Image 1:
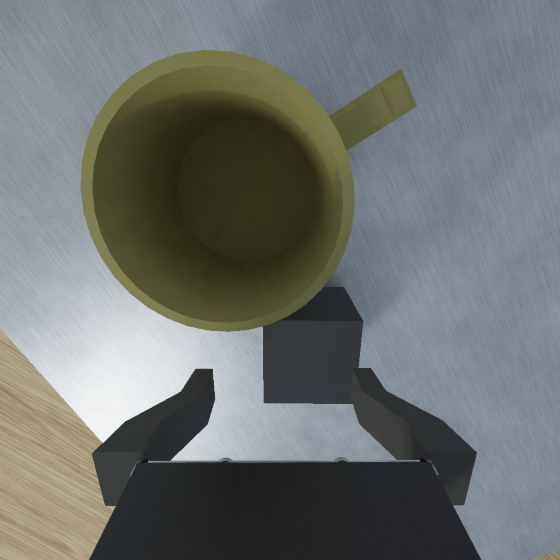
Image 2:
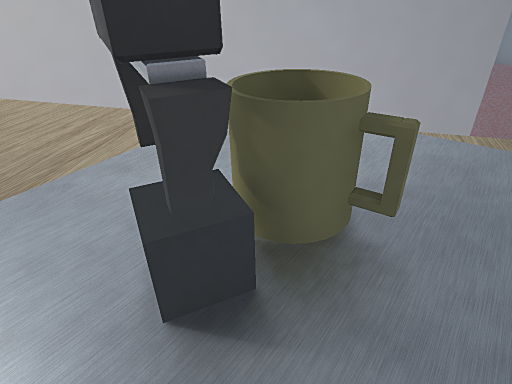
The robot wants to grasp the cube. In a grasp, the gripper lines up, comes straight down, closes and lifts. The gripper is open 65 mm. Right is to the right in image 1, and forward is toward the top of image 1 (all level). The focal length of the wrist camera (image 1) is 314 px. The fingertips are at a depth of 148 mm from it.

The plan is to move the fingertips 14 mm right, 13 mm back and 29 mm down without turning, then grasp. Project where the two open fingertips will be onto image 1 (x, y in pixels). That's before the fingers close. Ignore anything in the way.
(250, 371) and (364, 370)

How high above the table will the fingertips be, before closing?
31 mm

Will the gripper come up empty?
No.
